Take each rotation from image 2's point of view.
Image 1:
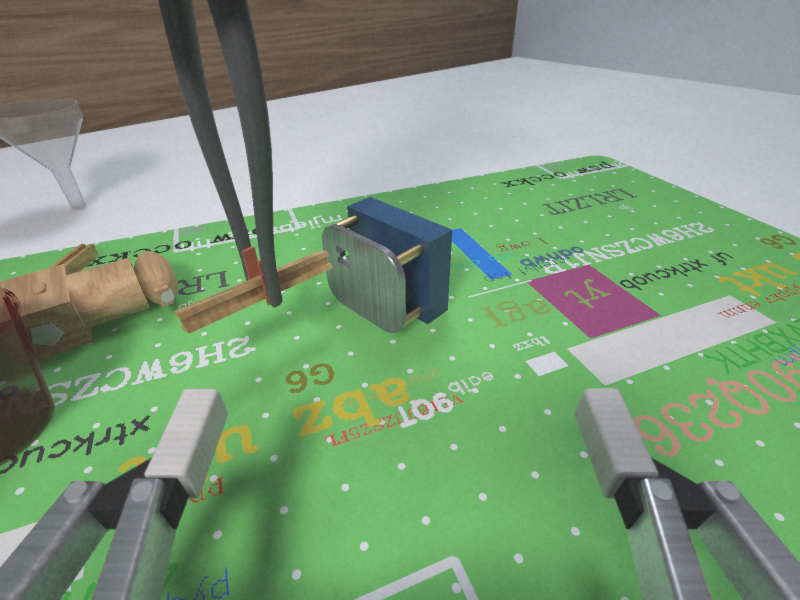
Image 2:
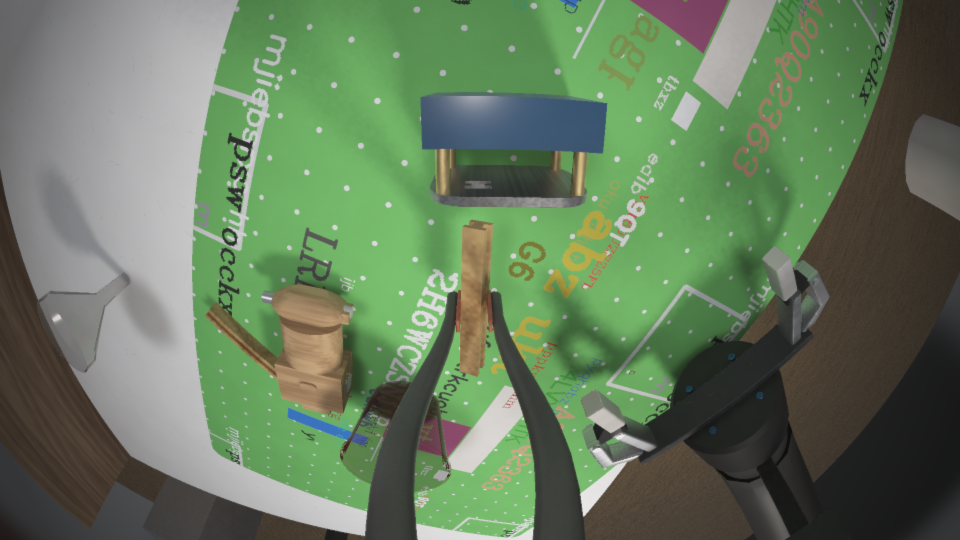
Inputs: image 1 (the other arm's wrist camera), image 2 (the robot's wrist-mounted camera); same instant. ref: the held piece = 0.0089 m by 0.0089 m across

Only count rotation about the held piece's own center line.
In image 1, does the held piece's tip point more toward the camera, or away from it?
away

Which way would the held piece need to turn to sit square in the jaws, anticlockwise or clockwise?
anticlockwise

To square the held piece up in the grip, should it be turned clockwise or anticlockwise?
anticlockwise
